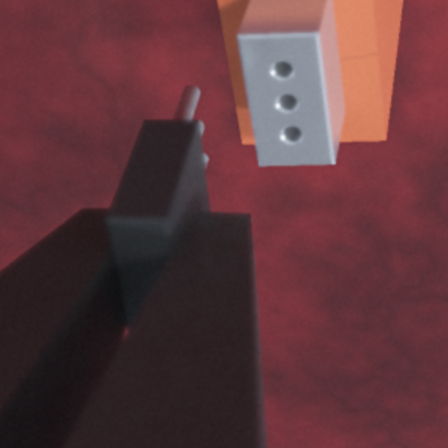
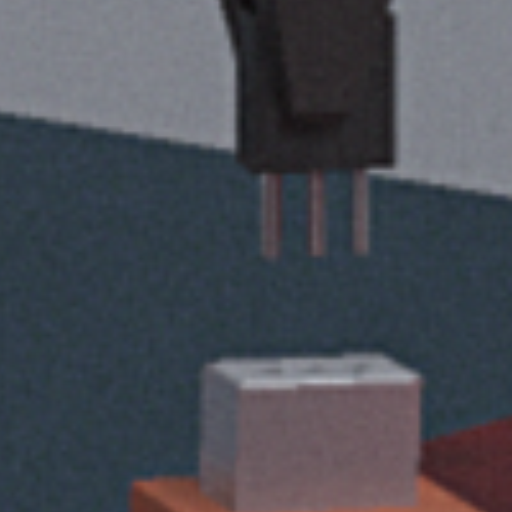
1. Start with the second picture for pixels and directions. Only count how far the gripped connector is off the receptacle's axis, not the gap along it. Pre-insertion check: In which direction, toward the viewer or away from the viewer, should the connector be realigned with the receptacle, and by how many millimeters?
Toward the viewer, 10.1 mm

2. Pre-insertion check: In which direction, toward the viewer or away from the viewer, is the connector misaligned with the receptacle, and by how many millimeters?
Away from the viewer, 10.1 mm

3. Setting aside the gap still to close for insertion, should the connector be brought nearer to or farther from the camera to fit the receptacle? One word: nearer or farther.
nearer

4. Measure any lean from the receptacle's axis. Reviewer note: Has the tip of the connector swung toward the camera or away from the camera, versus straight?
The tip has swung 2° away from the camera.

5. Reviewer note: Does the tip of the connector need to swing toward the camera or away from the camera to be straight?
The tip needs to swing 2° toward the camera.

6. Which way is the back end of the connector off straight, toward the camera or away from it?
Toward the camera, by 2°.

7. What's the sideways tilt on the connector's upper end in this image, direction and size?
Left, 2°
